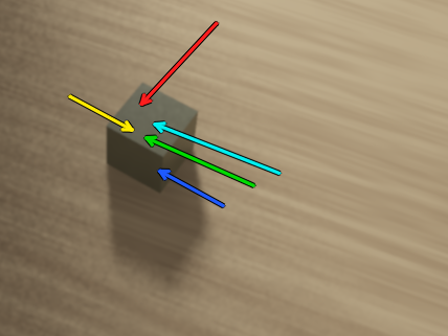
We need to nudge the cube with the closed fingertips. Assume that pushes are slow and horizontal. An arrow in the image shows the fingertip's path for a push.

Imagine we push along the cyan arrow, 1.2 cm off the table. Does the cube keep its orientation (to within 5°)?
No.
